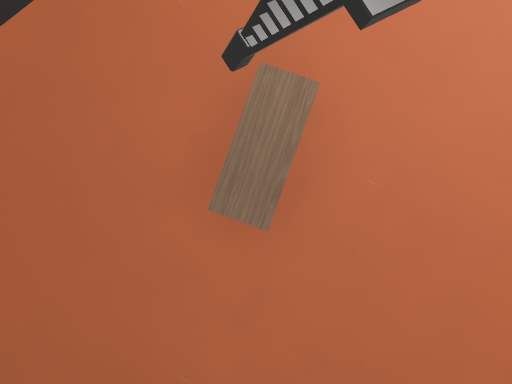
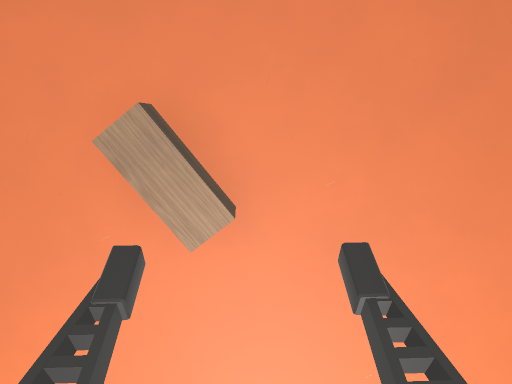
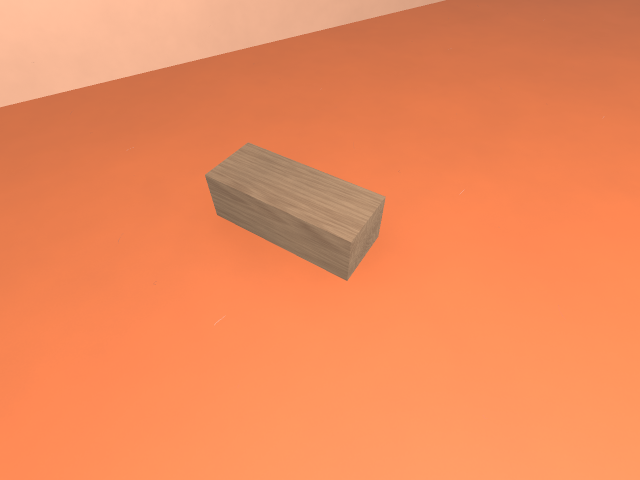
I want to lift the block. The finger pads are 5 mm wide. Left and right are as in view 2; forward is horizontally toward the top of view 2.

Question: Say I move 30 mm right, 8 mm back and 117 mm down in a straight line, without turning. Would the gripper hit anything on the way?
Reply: No
